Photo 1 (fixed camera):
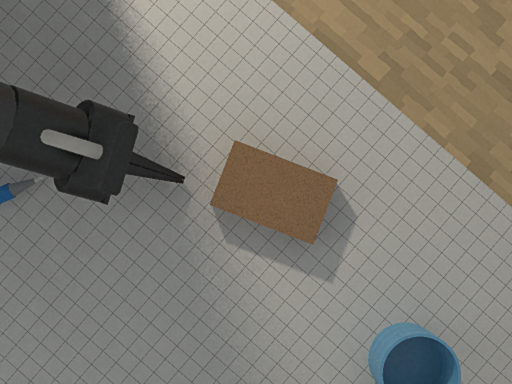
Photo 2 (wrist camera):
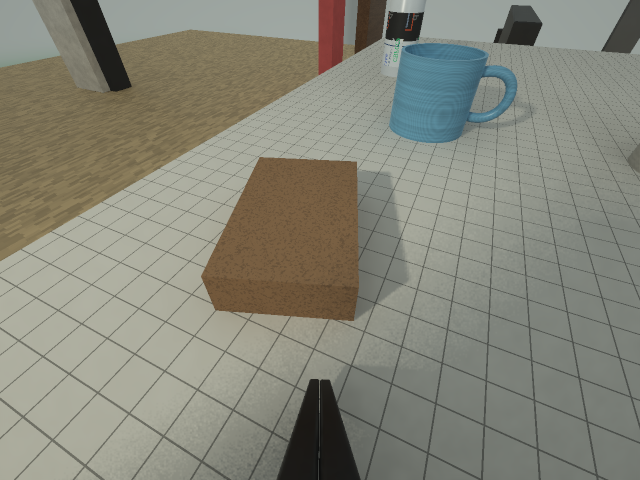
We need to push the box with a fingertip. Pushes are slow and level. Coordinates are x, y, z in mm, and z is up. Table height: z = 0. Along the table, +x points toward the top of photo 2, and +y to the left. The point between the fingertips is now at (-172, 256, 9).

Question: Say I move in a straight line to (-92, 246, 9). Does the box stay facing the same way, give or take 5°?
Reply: No

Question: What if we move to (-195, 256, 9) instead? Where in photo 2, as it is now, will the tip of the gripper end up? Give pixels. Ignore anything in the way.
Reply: (319, 460)

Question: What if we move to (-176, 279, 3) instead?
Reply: (264, 406)

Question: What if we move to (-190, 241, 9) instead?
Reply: (358, 443)
